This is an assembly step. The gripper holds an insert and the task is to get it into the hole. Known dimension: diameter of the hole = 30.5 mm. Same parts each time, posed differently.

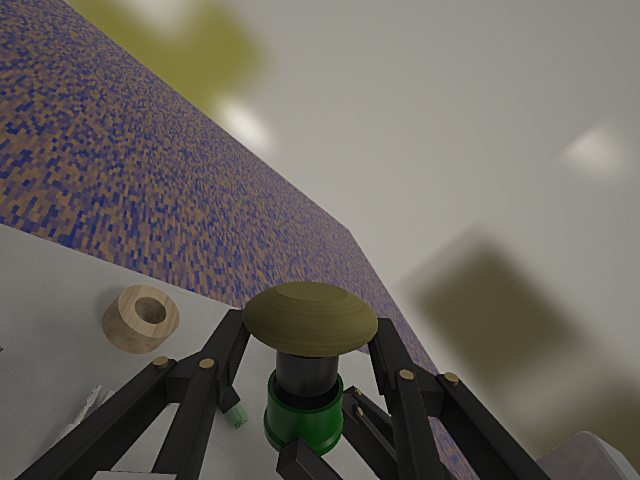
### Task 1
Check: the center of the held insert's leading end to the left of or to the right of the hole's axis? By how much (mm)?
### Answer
0.0 mm
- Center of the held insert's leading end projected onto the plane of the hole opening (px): [305, 383]
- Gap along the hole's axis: 4.6 mm

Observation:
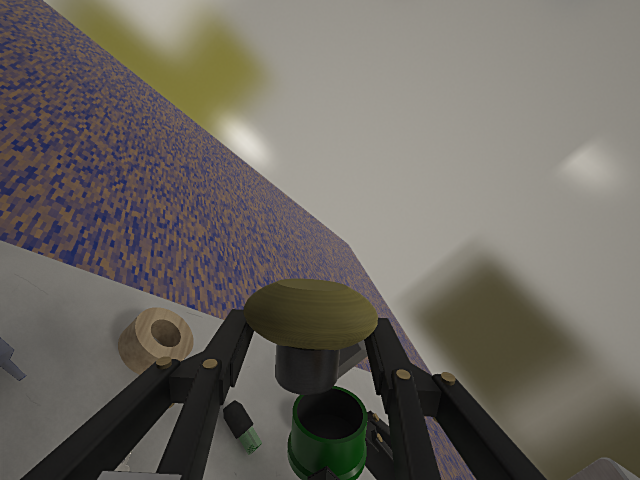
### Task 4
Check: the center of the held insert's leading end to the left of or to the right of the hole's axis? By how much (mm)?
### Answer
Left, 11.9 mm
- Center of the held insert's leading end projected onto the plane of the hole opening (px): [304, 412]
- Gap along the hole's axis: 18.9 mm

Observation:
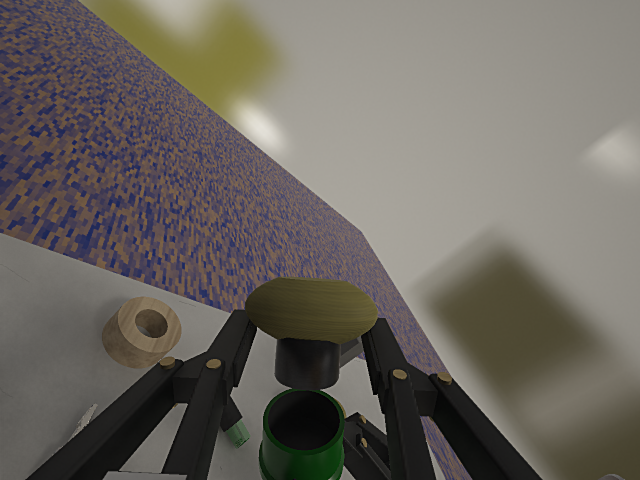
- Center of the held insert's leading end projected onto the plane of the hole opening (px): [304, 405]
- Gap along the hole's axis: 15.2 mm

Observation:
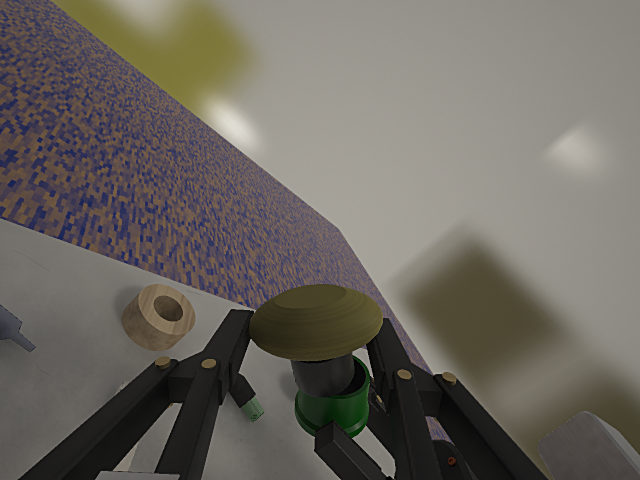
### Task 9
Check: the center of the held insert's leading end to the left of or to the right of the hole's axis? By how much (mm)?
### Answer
Left, 4.6 mm
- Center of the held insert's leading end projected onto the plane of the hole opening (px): [324, 383]
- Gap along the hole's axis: 5.5 mm

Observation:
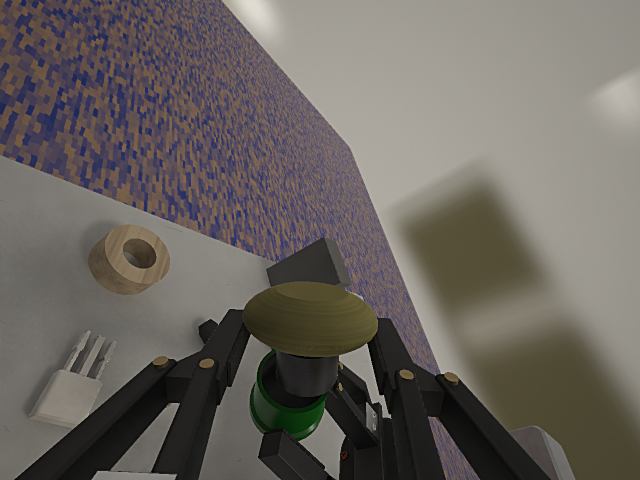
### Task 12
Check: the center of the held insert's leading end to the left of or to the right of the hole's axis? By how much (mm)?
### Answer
Right, 5.3 mm
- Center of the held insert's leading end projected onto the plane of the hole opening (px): [304, 382]
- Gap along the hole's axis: 5.5 mm

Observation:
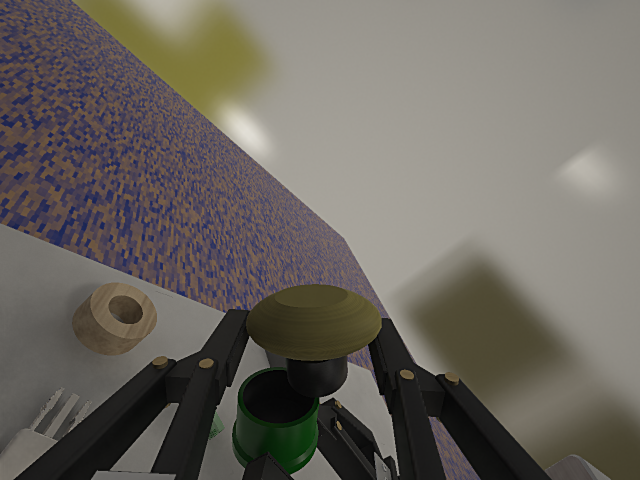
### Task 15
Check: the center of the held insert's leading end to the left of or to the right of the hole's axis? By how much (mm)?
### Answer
Right, 15.9 mm
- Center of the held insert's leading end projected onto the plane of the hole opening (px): [317, 378]
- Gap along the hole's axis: 2.9 mm
